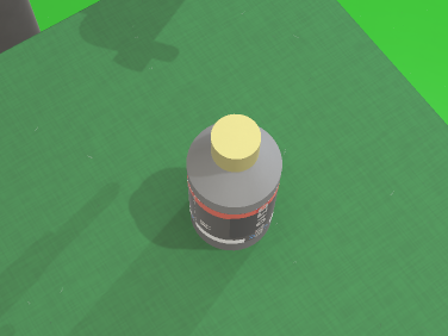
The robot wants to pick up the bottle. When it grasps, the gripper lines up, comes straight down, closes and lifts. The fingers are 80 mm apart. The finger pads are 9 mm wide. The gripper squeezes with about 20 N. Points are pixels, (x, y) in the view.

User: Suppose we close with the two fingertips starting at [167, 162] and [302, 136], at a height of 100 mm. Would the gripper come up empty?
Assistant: No
